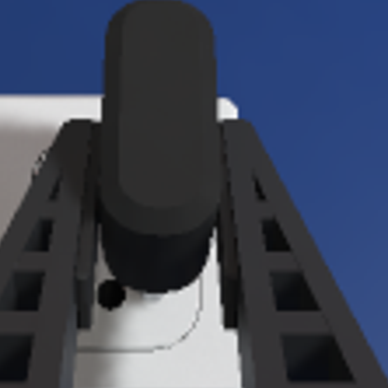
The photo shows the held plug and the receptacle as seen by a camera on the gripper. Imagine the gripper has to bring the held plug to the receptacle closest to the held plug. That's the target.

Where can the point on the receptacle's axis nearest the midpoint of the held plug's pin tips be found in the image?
[112, 232]

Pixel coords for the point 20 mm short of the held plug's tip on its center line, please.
[155, 176]

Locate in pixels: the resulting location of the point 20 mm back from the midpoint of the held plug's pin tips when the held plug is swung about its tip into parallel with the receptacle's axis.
[151, 176]

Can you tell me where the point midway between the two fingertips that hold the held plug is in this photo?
[157, 143]

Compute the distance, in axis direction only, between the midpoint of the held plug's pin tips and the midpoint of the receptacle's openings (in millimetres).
1

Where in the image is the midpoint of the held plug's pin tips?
[152, 230]

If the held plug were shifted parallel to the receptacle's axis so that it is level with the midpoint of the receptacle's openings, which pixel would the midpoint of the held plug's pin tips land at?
[152, 233]

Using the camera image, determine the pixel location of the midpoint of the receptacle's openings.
[112, 235]

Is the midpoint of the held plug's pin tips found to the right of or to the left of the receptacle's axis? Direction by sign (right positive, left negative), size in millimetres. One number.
7

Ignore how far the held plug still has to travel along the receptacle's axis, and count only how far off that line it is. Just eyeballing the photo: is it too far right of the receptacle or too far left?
It's too far right.
